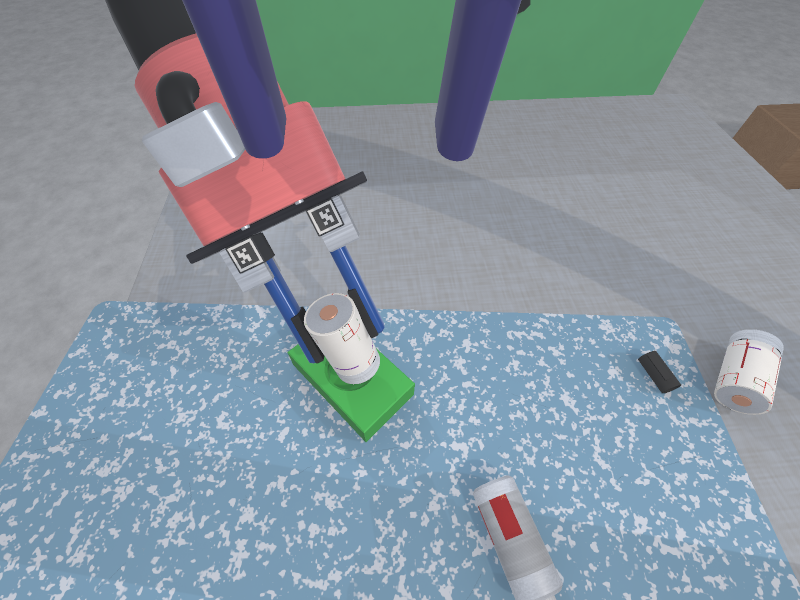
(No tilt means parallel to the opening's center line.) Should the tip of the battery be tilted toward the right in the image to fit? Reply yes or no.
no
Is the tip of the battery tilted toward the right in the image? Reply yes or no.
yes
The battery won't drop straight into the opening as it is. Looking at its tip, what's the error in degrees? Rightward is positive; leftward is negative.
+11°
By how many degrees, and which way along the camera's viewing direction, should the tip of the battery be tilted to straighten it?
8° away from the camera
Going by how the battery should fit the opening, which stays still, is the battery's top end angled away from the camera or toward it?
The top end is angled 8 degrees away from the camera.
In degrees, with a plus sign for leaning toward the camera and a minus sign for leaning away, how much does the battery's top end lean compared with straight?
-8°
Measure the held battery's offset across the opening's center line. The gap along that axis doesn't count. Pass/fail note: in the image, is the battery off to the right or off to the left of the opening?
Off to the right
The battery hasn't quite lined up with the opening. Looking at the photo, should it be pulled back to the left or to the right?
It should be pulled back to the left.
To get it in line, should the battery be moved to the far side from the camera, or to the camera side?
To the far side from the camera, 5 mm.
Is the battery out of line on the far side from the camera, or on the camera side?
On the camera side, 5 mm.
